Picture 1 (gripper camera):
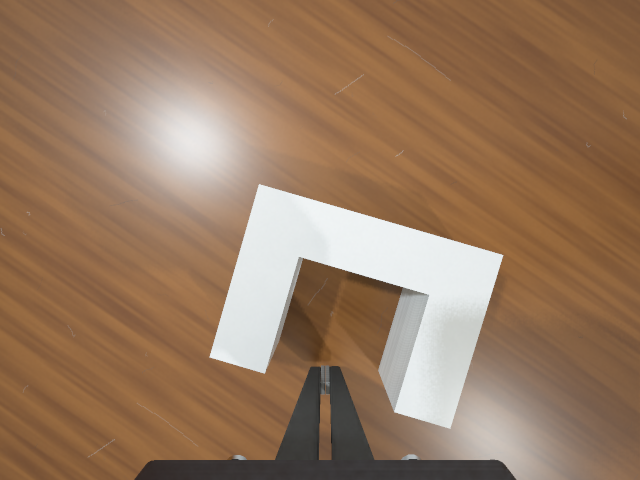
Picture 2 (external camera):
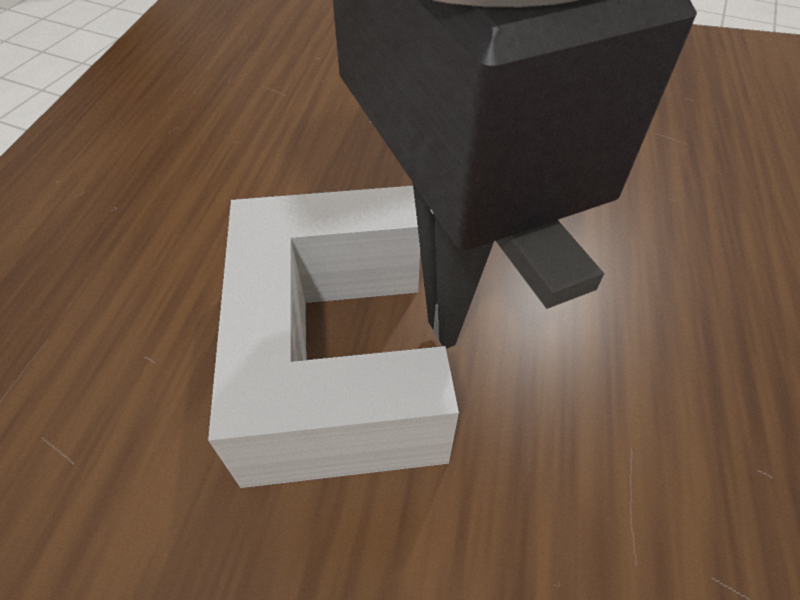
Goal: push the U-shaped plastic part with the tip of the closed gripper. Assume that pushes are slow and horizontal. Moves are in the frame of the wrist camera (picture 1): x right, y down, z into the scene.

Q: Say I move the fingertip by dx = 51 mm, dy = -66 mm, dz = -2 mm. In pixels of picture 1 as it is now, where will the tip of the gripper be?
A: (444, 218)

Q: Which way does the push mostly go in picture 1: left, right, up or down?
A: up

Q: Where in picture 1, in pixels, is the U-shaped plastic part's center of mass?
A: (355, 283)

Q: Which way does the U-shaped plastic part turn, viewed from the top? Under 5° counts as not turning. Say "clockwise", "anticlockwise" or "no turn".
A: anticlockwise
